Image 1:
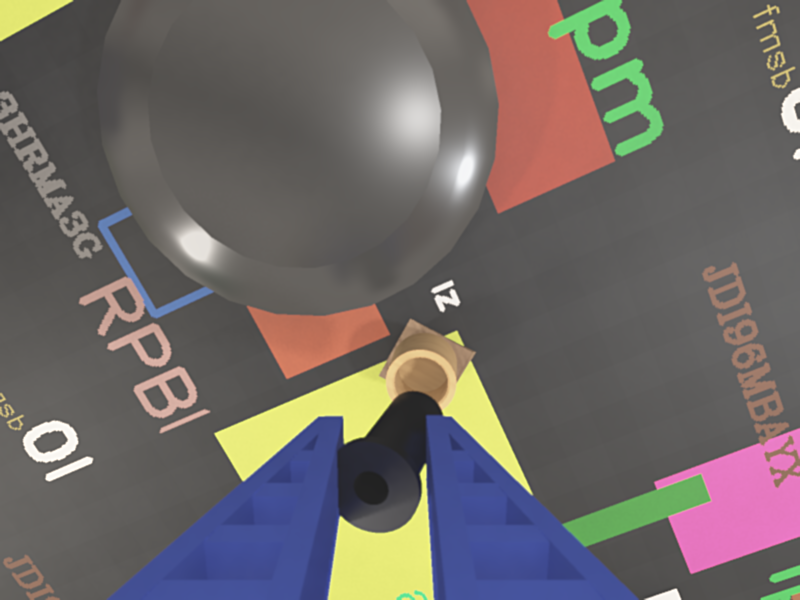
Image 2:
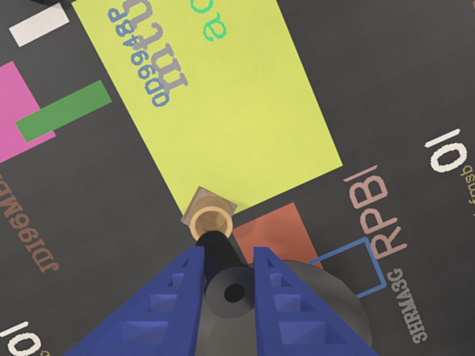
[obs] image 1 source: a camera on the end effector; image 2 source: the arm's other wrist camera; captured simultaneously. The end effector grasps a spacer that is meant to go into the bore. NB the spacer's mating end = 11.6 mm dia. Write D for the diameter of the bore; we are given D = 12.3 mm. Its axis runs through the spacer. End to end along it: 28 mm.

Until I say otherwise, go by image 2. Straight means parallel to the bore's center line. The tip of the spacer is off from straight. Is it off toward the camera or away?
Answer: toward

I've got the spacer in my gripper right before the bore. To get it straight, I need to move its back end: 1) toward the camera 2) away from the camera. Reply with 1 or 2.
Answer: 1

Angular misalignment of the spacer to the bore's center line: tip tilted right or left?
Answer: left

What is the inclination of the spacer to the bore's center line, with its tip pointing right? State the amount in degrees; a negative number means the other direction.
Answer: -10

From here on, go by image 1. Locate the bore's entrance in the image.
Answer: [420, 383]

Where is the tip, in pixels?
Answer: [415, 418]

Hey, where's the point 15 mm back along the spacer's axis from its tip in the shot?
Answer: [394, 451]

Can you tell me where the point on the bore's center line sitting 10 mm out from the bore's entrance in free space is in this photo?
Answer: [417, 401]

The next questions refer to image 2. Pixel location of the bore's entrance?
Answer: [211, 226]

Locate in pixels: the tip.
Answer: [212, 246]

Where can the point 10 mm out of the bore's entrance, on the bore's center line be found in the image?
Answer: [212, 237]

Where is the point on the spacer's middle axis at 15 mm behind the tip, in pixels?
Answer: [223, 268]

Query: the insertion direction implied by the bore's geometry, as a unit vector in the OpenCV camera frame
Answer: [-0.10, -0.27, 0.96]

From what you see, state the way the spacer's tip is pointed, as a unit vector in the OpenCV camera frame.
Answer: [-0.27, -0.28, 0.92]

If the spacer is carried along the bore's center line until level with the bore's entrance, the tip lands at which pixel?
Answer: [211, 225]

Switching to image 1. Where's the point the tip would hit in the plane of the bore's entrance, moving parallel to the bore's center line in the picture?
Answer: [421, 384]

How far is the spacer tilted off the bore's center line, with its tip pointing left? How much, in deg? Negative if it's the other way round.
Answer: -10

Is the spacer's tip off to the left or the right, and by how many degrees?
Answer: The right, 10°
